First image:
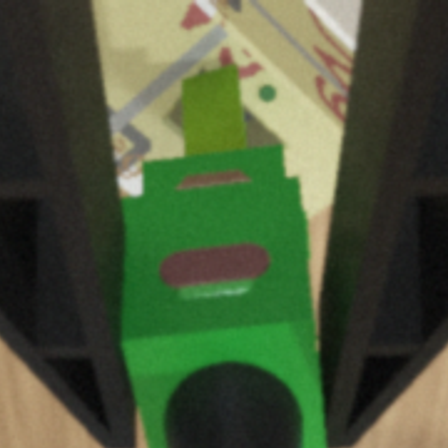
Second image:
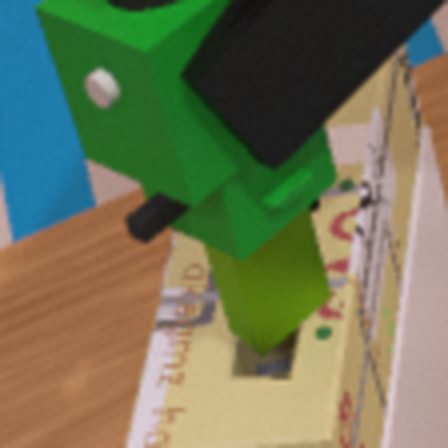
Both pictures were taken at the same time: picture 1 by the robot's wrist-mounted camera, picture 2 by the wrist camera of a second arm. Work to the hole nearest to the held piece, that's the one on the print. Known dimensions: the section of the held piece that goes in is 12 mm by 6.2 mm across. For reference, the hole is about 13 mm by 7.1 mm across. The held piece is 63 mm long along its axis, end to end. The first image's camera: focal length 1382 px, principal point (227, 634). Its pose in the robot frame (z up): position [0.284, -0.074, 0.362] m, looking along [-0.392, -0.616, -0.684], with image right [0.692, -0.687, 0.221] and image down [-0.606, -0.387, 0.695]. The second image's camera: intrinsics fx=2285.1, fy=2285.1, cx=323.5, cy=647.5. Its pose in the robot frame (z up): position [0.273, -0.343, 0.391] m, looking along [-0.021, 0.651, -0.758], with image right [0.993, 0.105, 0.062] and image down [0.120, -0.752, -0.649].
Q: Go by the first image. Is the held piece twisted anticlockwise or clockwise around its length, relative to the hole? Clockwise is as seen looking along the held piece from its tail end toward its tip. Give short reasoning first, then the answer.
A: Across its tip, its midline runs from (188, 115) to (241, 108)
Matched to the hole, that would run from (196, 127) to (234, 95)
So it's rolled about 37° clockwise
=> clockwise

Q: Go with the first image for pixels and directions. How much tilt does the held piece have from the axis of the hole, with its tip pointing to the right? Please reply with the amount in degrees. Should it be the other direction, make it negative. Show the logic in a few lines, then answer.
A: Tip at (215, 111)
30 mm back along its center line: (226, 301)
If it were straight, that would be at (218, 303)
The difference has a component of 7.7 px to the right
At about 10.12 px/mm, that's 7.7 / 10.12 = 0.8 mm
Its tail end leans asin(0.8 / 30) = 2° that way, so its tip points to the left
=> -2

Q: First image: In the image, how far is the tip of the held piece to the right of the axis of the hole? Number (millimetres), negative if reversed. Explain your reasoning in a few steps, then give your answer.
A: Tip at (215, 111), hole at (221, 129)
Gap along the axis ≈ 0.7 mm
Pushed straight in, it lands at (215, 107)
Its miss has a component of 6.4 px to the left
Scale that way ≈ 8.94 px/mm
Offset = 6.4 / 8.94 = 0.7 mm
=> -0.7

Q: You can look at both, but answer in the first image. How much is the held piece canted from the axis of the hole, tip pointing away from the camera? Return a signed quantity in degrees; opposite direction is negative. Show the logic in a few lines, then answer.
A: If it were straight, the held piece would be seen about 36° from end-on
It's seen about 36° from end-on
Its tail end leans 36 - 36 = 0°
=> 0

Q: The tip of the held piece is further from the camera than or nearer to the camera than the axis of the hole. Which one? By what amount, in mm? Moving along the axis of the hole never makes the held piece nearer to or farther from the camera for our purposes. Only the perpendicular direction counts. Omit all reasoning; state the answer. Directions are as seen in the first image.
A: nearer, 2.9 mm

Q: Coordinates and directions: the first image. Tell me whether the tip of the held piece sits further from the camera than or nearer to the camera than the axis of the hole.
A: nearer
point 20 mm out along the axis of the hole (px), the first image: (224, 251)
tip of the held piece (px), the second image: (278, 319)
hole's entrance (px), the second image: (264, 340)
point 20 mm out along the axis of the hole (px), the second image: (220, 200)
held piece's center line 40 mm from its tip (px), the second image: (194, 20)
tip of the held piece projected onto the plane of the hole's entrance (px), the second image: (279, 323)

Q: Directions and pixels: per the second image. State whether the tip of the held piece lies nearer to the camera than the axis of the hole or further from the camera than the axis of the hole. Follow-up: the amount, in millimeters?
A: further, 2.0 mm

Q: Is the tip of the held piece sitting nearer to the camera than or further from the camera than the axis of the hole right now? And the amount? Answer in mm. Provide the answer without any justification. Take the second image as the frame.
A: further, 2.0 mm
